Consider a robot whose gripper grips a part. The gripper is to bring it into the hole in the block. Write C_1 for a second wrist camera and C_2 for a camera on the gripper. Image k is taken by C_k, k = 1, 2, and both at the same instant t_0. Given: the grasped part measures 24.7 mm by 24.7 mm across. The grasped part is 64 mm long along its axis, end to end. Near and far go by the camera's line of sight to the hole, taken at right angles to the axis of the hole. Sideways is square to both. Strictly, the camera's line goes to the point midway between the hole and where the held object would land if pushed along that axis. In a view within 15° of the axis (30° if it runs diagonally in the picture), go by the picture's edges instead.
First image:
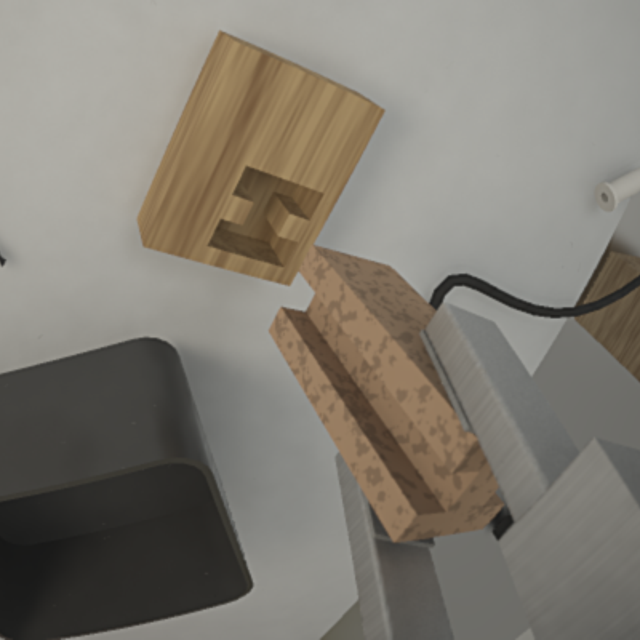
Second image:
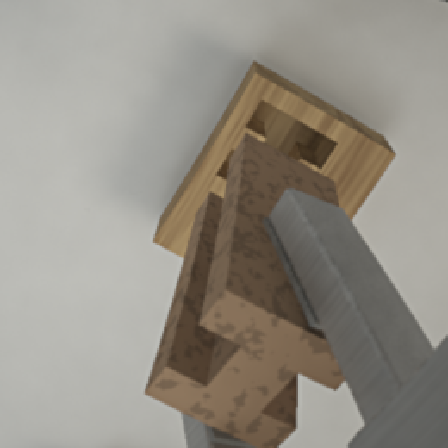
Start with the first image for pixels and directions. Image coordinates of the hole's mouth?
(266, 219)

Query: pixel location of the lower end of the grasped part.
(330, 298)

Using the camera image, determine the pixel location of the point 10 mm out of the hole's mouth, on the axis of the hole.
(277, 236)

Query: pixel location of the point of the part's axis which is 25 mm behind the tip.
(378, 358)

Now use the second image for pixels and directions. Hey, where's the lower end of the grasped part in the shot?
(264, 198)

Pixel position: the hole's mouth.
(276, 159)

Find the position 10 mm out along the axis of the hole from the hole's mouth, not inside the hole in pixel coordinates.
(278, 171)

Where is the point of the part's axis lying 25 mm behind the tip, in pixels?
(261, 251)

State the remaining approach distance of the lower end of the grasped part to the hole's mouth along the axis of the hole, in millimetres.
37.0 mm

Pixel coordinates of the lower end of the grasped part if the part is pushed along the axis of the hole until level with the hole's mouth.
(260, 147)

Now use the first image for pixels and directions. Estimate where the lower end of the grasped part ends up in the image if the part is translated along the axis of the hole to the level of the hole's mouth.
(283, 227)

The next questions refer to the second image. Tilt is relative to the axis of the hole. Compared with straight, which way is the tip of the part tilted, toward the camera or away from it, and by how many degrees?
Toward the camera, 1.6°

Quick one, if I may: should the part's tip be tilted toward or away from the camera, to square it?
Away

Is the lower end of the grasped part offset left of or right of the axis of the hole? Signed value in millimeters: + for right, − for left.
-4.5

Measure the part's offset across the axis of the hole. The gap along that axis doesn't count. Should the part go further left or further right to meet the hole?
right

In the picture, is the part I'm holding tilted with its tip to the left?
No

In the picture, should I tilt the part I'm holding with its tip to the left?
Yes

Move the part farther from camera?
Yes

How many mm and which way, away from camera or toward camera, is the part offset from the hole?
4.4 mm toward the camera.
